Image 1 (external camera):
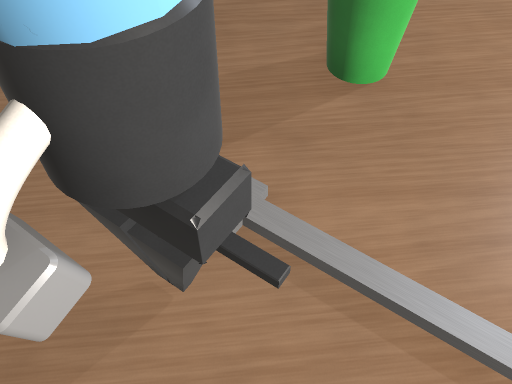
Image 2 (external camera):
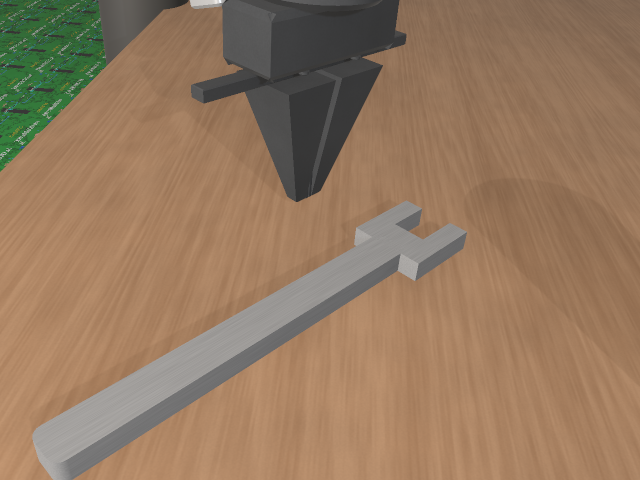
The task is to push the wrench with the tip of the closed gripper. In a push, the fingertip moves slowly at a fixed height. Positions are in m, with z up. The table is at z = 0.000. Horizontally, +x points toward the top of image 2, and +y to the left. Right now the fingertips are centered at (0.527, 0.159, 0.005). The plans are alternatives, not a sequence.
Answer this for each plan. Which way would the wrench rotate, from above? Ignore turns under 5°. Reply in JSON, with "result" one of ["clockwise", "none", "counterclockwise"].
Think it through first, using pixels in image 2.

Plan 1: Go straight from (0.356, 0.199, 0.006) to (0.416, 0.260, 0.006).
Center of mass: (303, 303)
Path: (162, 473) to (33, 329)
Looking along the push, its line passes 0.089 m left of the center of mass.
Pushing on the left turns it clockwise.
Answer: {"result": "clockwise"}

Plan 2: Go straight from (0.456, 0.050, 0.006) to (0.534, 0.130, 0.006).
Center of mass: (303, 303)
Path: (543, 291) to (357, 191)
Looking along the push, its line passes 0.086 m right of the center of mass.
Pushing on the right turns it counterclockwise.
Answer: {"result": "counterclockwise"}
